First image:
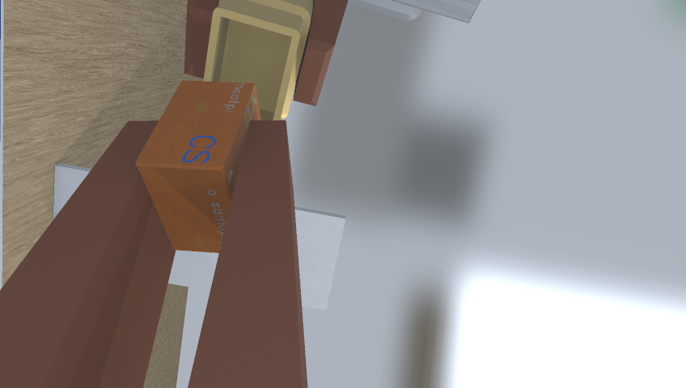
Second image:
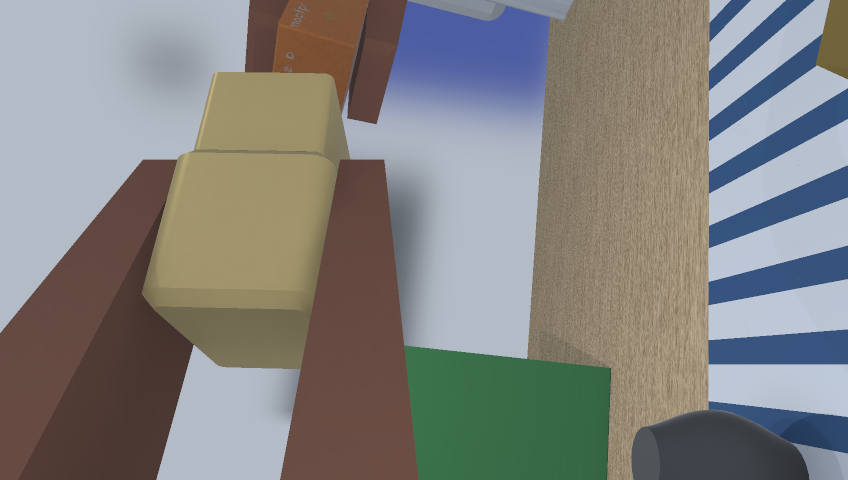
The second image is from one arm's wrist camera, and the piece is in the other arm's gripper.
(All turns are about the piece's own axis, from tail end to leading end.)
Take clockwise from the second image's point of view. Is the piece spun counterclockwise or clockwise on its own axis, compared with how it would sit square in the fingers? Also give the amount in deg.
1 deg clockwise

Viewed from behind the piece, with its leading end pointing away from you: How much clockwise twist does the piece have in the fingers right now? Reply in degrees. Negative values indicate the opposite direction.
-1
